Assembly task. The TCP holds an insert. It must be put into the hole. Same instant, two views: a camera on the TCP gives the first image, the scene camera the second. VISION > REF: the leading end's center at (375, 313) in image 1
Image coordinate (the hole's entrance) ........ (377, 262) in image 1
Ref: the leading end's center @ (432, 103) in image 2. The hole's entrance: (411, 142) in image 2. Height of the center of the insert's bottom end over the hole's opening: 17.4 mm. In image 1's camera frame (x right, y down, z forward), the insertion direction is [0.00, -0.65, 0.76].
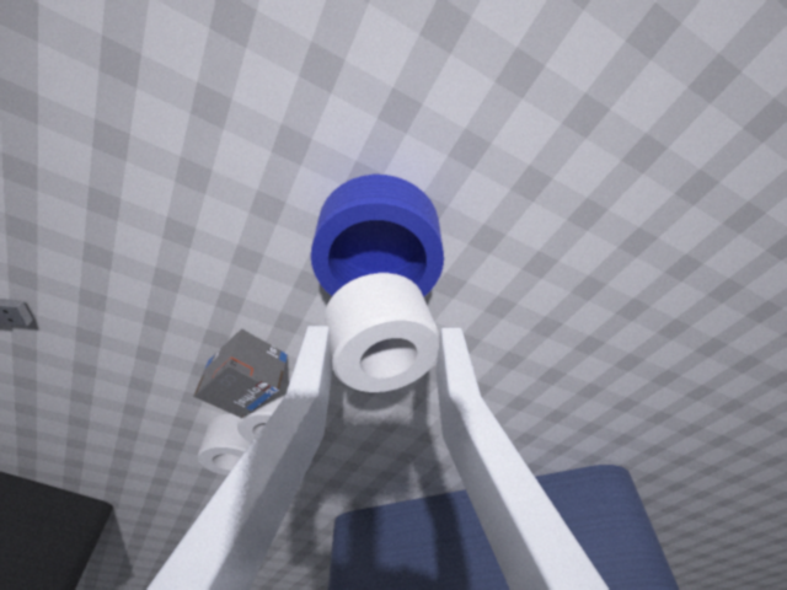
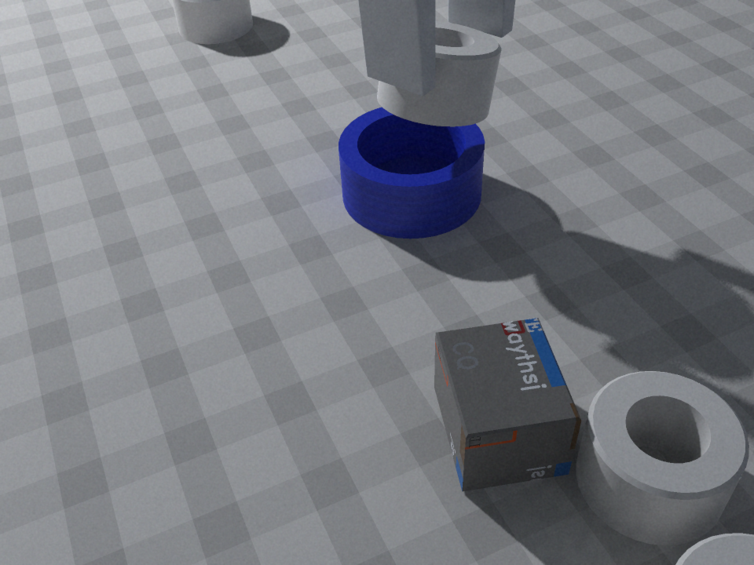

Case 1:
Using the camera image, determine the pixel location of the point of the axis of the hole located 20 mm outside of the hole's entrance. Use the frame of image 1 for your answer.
(376, 299)
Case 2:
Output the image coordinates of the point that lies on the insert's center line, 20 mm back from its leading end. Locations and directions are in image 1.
(388, 357)
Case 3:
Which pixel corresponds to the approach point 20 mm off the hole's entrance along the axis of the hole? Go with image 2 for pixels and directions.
(410, 87)
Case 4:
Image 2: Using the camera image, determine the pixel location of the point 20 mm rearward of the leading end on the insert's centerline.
(443, 38)
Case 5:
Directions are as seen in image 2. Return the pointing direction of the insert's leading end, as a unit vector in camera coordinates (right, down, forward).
[-0.11, 0.83, 0.55]
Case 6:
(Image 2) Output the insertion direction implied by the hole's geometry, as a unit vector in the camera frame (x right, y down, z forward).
[0.04, 0.72, 0.70]
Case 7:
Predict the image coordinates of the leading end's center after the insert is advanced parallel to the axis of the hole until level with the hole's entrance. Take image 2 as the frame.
(432, 151)
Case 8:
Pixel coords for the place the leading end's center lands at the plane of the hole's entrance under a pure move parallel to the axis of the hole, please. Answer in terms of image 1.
(376, 281)
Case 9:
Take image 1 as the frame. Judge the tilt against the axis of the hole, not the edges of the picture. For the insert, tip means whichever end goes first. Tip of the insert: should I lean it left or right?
Right.
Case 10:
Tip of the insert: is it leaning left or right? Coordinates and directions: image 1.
Left.
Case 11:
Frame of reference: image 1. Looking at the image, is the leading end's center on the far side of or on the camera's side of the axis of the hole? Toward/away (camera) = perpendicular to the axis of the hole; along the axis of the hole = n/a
Far side
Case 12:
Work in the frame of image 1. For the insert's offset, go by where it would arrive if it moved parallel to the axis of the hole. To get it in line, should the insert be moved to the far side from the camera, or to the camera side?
To the camera side, 8.6 mm.
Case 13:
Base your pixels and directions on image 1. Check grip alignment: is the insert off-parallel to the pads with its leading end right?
No
